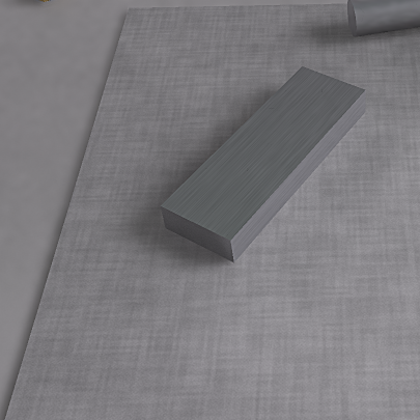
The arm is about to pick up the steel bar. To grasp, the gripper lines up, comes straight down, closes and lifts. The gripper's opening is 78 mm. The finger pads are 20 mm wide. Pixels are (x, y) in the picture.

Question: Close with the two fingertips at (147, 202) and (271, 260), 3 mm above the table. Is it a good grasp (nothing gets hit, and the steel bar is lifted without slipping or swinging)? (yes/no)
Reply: no
